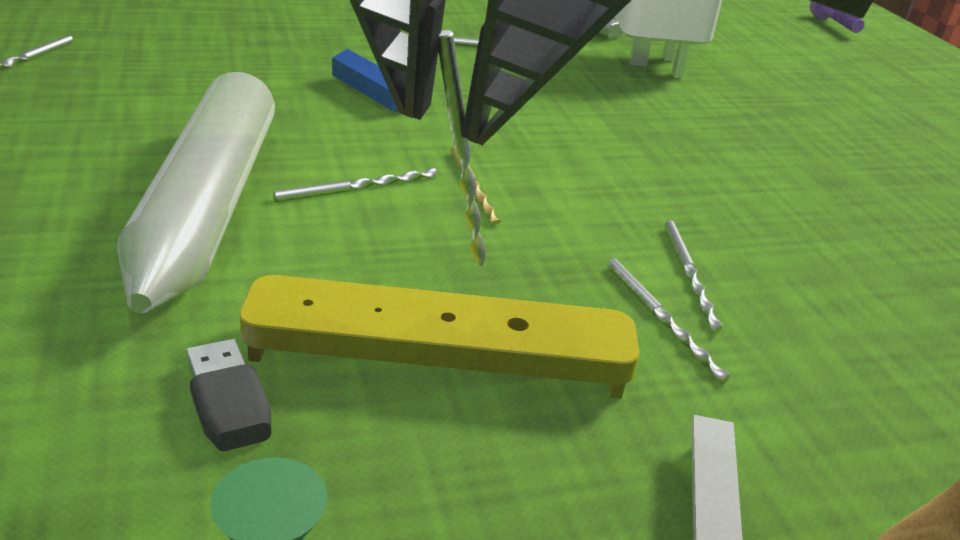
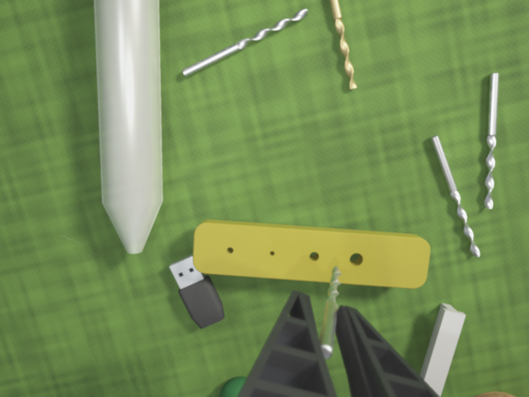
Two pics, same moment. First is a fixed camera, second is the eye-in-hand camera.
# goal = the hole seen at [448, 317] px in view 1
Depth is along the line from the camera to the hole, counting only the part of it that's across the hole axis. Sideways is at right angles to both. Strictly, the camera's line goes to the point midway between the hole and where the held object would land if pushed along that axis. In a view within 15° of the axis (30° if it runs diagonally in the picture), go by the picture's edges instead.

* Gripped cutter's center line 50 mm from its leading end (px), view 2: (327, 336)
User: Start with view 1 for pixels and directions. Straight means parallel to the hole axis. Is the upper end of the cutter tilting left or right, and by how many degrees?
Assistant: Left, 12.9 degrees
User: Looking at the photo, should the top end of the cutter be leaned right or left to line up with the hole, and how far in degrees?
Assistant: Right, 12.9°
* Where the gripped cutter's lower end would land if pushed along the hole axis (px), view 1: (473, 318)
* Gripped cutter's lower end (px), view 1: (480, 262)
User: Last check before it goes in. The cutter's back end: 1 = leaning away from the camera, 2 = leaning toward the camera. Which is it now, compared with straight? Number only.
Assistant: 2
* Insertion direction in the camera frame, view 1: [-0.10, 0.83, 0.55]
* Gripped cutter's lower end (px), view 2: (336, 270)
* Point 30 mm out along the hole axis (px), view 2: (324, 282)
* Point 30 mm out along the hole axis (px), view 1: (458, 215)
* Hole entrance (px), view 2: (314, 256)
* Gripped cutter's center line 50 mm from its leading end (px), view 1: (449, 69)
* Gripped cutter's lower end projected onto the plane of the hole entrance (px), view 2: (329, 256)
